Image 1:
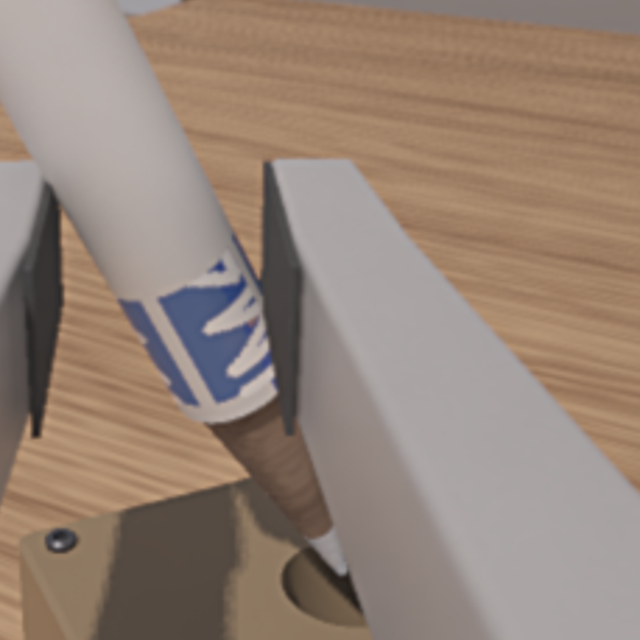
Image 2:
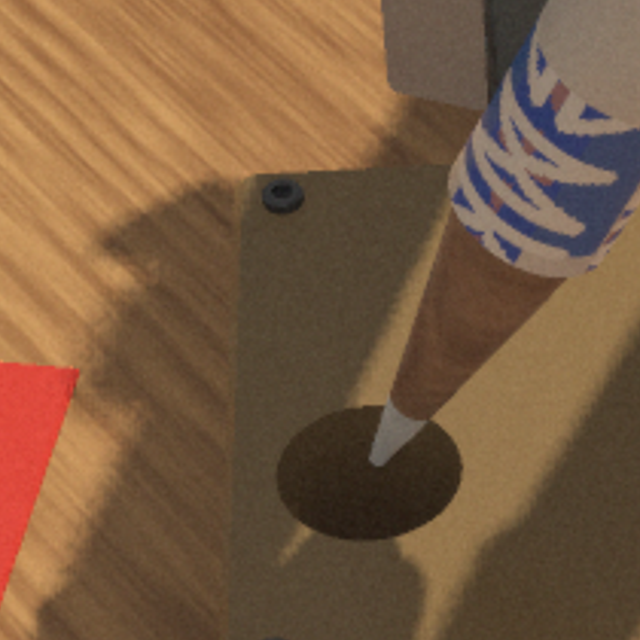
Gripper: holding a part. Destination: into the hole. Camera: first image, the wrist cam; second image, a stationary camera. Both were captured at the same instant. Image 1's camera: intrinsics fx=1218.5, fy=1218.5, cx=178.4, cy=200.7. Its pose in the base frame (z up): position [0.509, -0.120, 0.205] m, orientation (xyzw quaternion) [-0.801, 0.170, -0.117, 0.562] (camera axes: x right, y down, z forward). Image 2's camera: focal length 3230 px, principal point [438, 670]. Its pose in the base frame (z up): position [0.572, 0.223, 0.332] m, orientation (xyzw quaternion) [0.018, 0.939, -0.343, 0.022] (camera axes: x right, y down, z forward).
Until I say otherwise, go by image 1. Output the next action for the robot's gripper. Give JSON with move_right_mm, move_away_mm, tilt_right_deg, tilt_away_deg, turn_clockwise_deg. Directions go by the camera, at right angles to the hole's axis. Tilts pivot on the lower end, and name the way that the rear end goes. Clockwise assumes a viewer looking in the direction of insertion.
{"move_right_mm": 1.0, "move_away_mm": 0.2, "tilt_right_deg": 23, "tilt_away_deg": 13, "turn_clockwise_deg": 0}
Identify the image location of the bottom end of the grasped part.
[342, 570]
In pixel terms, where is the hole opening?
[348, 582]
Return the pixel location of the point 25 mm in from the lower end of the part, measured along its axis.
[272, 442]
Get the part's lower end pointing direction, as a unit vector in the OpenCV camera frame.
[0.42, 0.79, 0.44]
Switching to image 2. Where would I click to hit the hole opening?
[369, 472]
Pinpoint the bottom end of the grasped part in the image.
[376, 460]
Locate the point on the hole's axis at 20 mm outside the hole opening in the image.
[354, 327]
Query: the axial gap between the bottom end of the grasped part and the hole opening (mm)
2.0
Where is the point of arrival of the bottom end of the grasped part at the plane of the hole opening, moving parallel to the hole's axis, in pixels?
[378, 474]
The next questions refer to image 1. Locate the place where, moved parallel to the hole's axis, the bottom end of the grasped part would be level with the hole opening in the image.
[341, 582]
